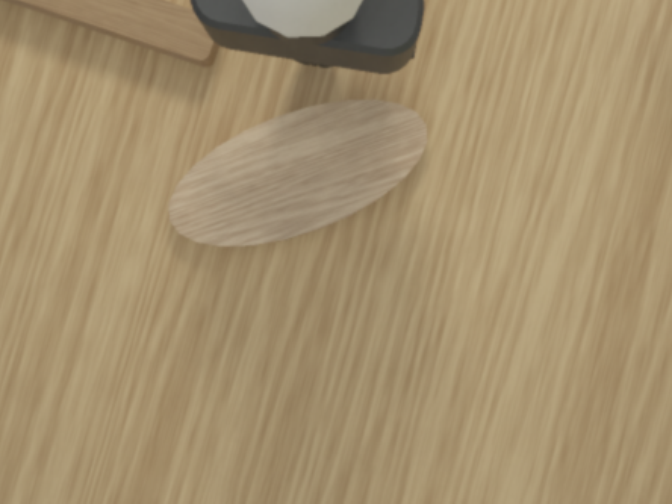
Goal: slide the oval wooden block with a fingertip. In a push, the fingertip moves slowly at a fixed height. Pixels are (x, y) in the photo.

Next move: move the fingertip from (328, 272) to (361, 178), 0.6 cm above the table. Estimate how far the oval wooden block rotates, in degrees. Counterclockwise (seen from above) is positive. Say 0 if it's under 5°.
22

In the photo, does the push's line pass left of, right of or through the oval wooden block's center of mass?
Right of it
